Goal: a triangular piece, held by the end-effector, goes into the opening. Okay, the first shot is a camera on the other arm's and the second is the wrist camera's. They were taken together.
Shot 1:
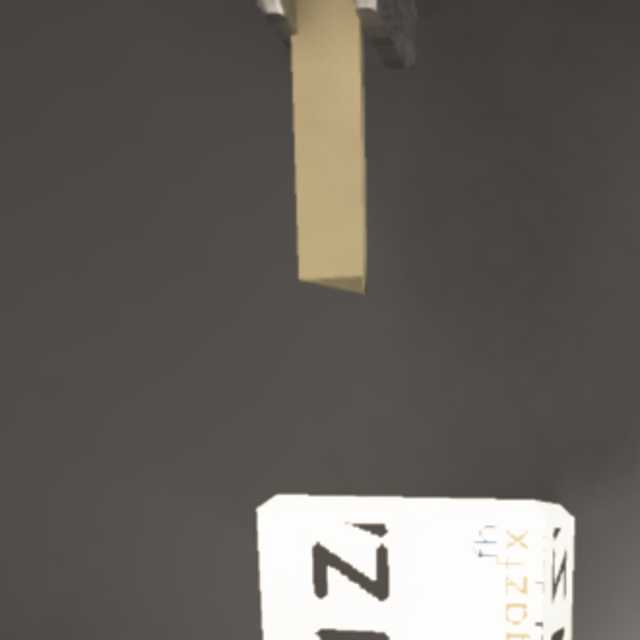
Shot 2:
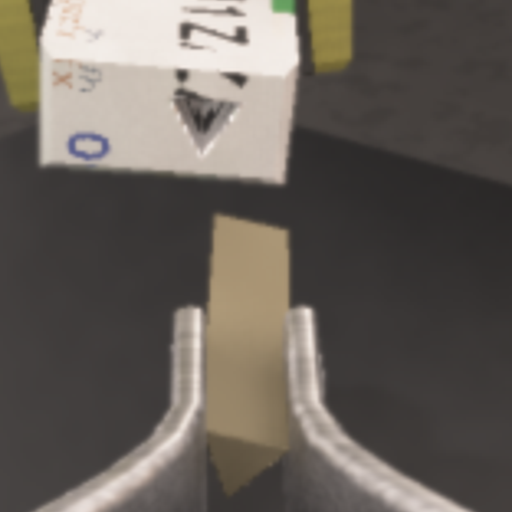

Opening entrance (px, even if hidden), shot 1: (383, 499)
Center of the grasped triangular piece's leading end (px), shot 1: (343, 284)
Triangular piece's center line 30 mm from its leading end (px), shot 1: (337, 17)
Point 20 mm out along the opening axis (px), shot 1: (380, 339)
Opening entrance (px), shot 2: (204, 120)
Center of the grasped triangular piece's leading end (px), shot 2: (246, 239)
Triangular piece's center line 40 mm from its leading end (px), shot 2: (240, 425)
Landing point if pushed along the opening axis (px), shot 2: (245, 142)
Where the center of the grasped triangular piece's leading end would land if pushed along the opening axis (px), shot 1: (349, 499)
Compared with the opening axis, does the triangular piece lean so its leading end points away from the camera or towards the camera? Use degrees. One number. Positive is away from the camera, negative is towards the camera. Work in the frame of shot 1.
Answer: 2.1
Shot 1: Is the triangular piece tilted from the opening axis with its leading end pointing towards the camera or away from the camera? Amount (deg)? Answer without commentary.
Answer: Away, 2.1°
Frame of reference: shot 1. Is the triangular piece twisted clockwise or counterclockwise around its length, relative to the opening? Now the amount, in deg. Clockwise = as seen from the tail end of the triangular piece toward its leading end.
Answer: Clockwise, 9.1°
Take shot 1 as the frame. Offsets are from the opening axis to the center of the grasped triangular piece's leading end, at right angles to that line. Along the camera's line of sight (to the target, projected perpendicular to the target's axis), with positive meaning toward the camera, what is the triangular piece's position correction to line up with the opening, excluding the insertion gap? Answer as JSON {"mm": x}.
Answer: {"mm": 5.3}
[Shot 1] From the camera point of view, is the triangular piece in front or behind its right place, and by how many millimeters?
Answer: Behind, 5.3 mm
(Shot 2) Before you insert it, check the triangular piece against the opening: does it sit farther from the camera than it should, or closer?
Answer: Farther
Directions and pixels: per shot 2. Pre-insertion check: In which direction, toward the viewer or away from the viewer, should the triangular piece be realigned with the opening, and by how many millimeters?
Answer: Toward the viewer, 3.5 mm
